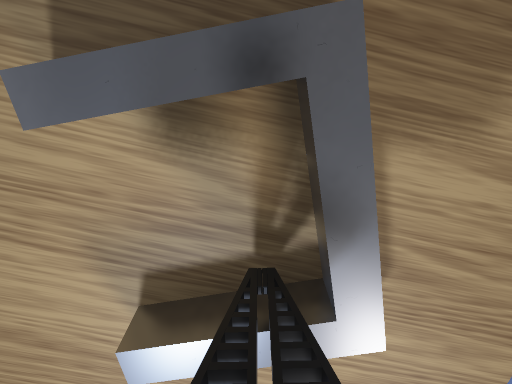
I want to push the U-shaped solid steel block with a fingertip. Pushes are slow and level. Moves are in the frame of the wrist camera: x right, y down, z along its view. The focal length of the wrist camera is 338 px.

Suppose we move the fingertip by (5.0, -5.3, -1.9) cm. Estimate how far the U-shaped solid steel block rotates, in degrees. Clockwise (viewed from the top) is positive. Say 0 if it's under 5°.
-25

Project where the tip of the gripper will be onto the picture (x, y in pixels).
(376, 162)

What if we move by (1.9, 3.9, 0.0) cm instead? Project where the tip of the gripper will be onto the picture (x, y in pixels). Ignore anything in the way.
(299, 349)
